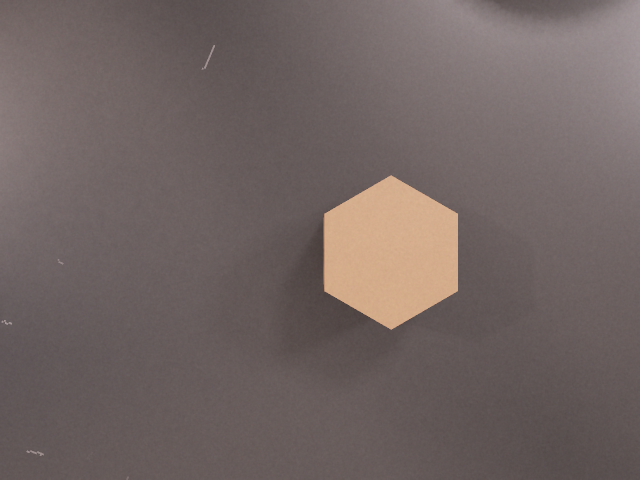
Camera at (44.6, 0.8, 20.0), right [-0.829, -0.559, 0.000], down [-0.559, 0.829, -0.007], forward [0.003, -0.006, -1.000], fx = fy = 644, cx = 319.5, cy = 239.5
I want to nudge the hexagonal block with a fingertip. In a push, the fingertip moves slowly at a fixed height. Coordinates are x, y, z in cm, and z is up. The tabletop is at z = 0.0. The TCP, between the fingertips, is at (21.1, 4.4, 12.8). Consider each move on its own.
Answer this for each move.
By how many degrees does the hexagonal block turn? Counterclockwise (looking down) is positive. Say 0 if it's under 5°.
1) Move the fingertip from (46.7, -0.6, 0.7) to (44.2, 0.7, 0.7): 36
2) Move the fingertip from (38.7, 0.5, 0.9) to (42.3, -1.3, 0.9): 56
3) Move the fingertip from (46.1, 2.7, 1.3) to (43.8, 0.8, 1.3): 0
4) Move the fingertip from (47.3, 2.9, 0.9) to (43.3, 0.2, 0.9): 0
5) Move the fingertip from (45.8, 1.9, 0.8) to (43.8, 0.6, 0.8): 0
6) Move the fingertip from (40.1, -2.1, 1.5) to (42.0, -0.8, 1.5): 0
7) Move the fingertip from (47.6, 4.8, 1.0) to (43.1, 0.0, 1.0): 0
